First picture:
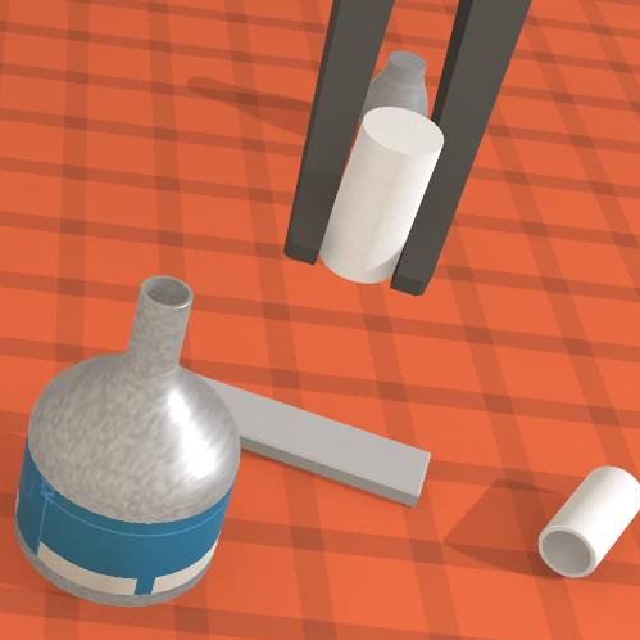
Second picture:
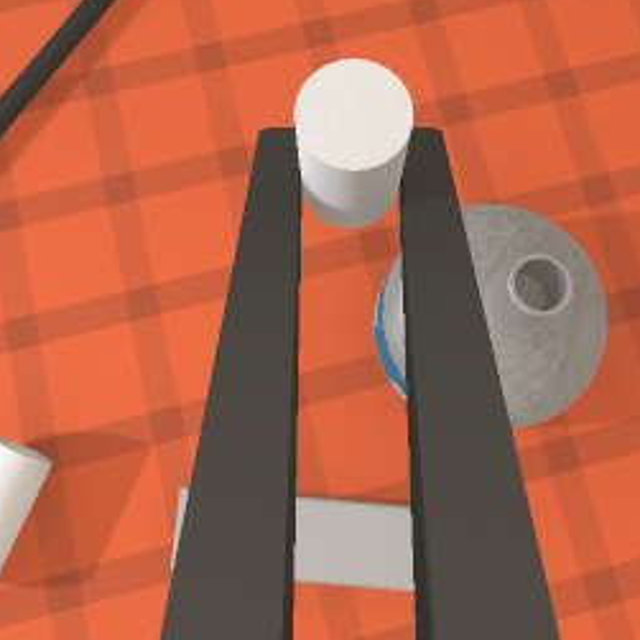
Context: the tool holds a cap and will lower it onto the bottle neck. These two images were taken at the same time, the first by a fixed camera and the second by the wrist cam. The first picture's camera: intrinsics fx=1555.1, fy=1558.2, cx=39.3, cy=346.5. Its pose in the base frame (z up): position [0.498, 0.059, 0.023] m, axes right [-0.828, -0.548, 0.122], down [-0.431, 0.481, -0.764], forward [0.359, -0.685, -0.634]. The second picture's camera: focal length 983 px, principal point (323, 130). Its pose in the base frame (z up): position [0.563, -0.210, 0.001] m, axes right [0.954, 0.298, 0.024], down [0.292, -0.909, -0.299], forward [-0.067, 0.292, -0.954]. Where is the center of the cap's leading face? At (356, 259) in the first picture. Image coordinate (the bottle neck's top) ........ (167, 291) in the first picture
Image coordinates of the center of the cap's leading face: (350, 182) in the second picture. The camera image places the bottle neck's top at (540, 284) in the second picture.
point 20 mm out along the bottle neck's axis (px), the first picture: (185, 209)
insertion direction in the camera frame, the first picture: [-0.12, 0.76, 0.63]
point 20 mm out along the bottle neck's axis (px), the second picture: (572, 264)
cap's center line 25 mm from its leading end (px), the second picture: (353, 123)
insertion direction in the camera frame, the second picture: [-0.02, 0.30, 0.95]
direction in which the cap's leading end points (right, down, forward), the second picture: [0.01, 0.34, 0.94]
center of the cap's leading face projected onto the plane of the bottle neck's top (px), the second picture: (342, 220)
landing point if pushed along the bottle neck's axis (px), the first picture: (322, 368)
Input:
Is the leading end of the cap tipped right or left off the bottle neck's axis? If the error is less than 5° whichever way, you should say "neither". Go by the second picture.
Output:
neither
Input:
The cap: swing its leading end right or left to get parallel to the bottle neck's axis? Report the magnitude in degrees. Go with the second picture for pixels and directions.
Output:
left, 2.0°
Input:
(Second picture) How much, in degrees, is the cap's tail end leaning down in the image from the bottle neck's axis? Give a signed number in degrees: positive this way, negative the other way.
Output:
-2.2
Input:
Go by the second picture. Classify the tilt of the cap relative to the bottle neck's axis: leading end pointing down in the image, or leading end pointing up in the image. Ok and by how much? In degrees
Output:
down, 2.2°
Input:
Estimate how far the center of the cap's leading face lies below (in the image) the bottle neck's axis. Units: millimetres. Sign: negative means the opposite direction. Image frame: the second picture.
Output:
-10.8
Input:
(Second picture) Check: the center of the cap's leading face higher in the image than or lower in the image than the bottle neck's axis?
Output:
higher
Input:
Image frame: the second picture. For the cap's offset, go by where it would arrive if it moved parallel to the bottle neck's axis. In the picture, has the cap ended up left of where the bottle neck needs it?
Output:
Yes
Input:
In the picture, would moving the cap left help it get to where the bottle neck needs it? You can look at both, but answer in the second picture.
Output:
No
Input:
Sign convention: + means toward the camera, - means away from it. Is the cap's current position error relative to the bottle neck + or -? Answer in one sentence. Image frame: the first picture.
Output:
The error is +.
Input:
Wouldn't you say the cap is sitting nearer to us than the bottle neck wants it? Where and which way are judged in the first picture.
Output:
Yes
